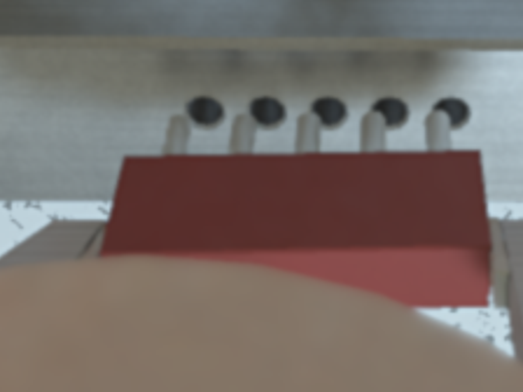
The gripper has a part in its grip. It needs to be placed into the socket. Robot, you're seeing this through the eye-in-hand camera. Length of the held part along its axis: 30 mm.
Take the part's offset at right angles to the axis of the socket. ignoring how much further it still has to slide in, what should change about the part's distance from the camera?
make it farther

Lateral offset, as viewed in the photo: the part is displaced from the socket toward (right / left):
Left

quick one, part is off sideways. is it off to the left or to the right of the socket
to the left

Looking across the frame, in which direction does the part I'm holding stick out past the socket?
To the left.
